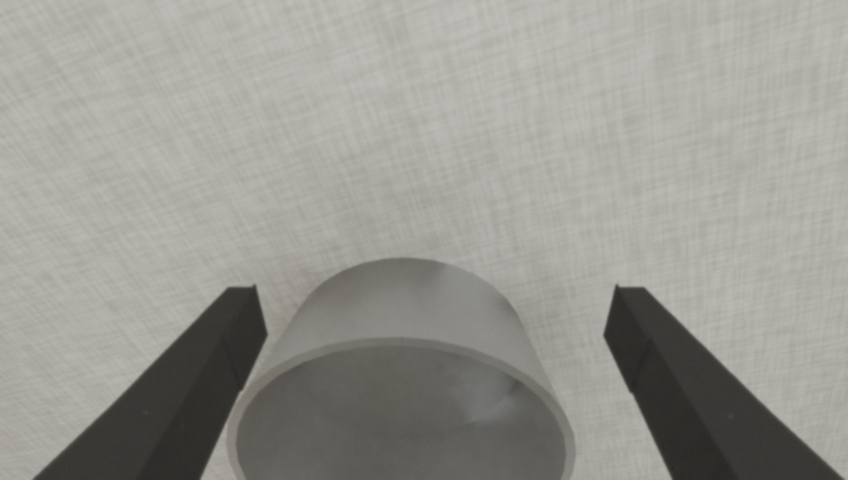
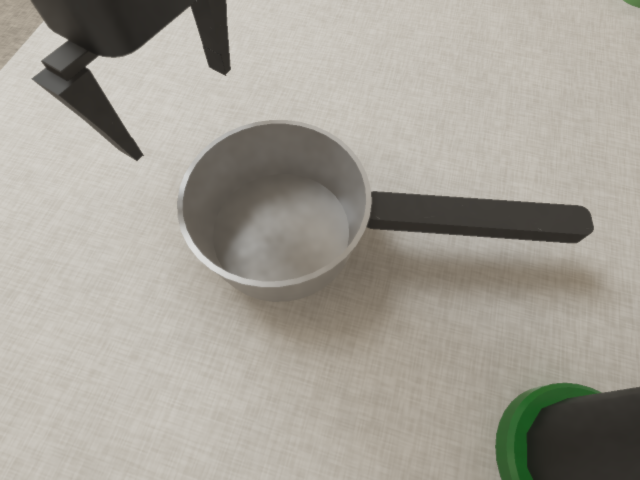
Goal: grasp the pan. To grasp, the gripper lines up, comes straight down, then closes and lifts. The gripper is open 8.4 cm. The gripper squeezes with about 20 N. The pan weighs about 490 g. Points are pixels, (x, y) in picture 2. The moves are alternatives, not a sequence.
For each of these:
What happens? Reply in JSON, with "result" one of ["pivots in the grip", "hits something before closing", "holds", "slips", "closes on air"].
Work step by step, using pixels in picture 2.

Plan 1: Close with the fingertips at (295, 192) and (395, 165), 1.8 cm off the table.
Way in: clear.
The fingers overlap it by 3.8 cm from their tips.
Width at the pads: 1.3 cm
Once gripped, the pads press on it about 15° from head-on.
Weight: about 490 g
Center of mass: (294, 220), 5.2 cm horizontally from the middle of where it's gripped
That's more twist than the pads can resist.
Answer: {"result": "pivots in the grip"}

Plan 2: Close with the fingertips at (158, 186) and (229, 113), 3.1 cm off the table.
Way in: clear.
Between the pads: nothing. They close 1.6 cm to the side of it.
Answer: {"result": "closes on air"}
